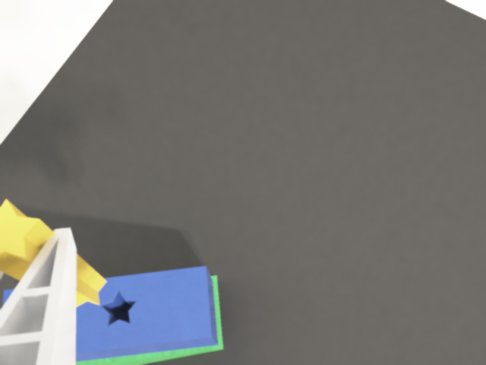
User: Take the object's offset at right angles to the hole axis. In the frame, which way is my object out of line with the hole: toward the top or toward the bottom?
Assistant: bottom
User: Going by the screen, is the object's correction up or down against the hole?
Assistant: The correction is up on the screen.
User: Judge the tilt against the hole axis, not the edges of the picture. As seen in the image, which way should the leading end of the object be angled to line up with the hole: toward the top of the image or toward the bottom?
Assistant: bottom
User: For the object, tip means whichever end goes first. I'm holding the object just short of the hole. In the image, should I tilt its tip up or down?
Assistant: Down
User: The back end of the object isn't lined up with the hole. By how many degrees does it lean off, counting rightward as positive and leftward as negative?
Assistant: +7.3°
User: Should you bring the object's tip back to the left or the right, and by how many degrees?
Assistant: The right, 7.3°
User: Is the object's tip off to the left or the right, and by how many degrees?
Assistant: The left, 7.3°
